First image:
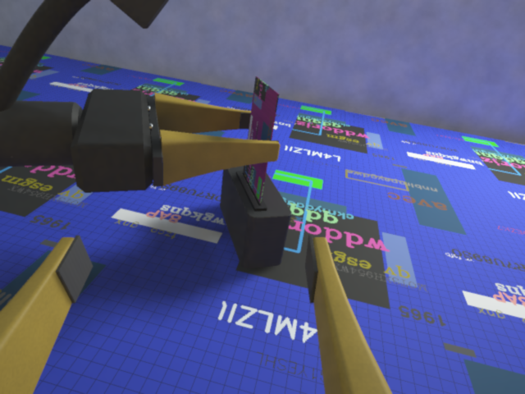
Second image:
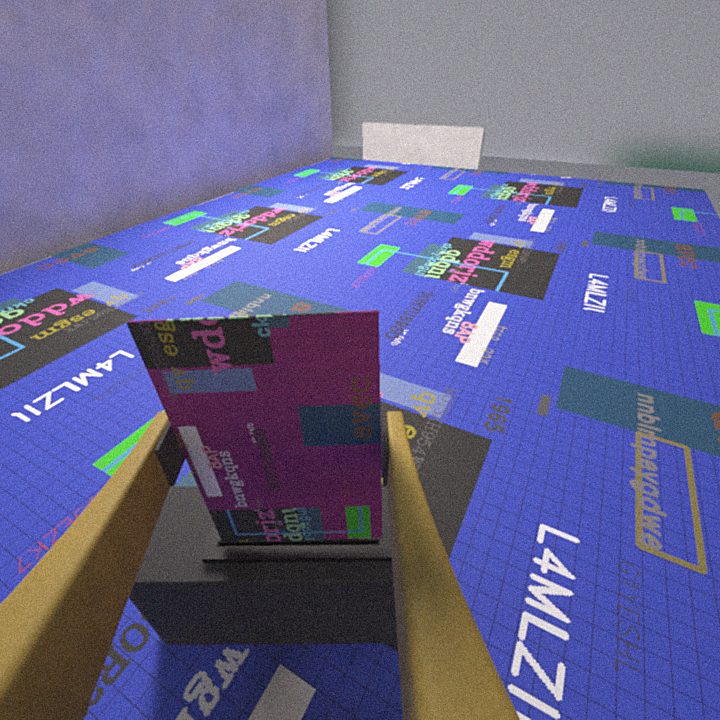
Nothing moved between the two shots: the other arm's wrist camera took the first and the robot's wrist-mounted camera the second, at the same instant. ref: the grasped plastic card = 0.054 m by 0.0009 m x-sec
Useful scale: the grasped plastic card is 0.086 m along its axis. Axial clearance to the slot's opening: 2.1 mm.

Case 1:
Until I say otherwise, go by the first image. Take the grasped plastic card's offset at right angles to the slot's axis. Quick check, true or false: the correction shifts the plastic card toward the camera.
False

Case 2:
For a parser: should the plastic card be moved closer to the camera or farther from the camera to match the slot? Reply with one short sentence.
It should be moved farther from the camera.

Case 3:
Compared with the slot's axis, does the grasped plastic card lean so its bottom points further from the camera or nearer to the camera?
nearer

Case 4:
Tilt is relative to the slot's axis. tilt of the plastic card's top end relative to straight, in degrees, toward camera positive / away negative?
-2°
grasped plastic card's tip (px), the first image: (251,186)
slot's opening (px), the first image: (250,187)
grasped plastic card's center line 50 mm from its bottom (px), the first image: (259,130)
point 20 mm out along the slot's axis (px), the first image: (253,167)
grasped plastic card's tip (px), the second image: (302,539)
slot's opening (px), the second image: (298,542)
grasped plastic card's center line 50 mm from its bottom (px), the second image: (278,434)
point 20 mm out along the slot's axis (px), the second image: (291,508)
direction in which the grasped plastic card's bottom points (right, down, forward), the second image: [0.05, 0.81, 0.58]
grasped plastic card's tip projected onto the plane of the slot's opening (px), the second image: (302,542)
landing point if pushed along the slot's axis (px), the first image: (251,188)
